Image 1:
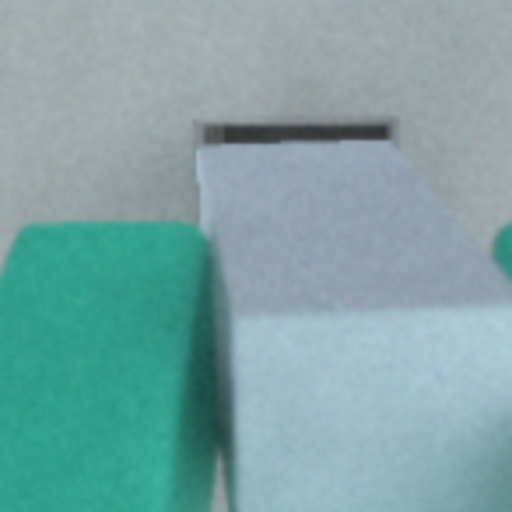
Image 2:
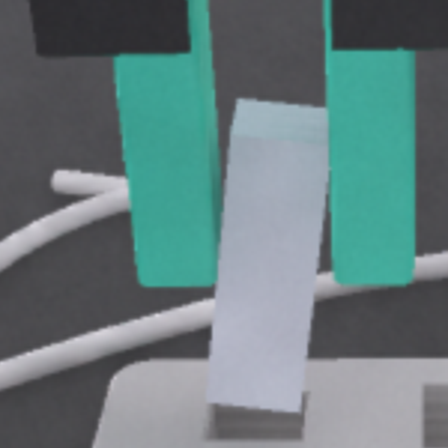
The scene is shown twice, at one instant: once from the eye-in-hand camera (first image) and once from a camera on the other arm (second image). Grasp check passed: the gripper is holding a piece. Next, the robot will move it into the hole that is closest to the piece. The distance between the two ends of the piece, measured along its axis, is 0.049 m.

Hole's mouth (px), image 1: (298, 218)
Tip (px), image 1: (295, 235)
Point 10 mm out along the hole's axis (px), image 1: (294, 246)
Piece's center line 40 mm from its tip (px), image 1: (360, 395)
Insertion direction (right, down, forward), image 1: [0.00, -0.26, 0.97]
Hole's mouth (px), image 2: (257, 415)
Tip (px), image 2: (255, 385)
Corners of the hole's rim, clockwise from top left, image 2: (213, 392), (306, 392), (302, 439), (205, 439)
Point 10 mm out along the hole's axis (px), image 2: (254, 365)
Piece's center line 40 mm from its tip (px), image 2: (278, 173)
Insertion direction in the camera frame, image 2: [0.05, 0.87, 0.49]
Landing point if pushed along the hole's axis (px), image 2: (257, 415)
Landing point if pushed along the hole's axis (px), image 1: (298, 218)

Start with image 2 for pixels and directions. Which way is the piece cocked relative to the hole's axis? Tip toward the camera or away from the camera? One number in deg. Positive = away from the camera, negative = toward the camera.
0.8

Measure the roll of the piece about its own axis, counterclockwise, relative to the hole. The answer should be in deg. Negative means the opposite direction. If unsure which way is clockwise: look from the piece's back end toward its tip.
0.0

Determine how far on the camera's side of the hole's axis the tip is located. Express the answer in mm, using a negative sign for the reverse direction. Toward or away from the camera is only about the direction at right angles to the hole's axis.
0.1

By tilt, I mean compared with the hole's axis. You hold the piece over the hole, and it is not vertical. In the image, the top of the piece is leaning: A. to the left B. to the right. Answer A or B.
B

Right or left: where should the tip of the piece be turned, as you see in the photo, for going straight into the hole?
right
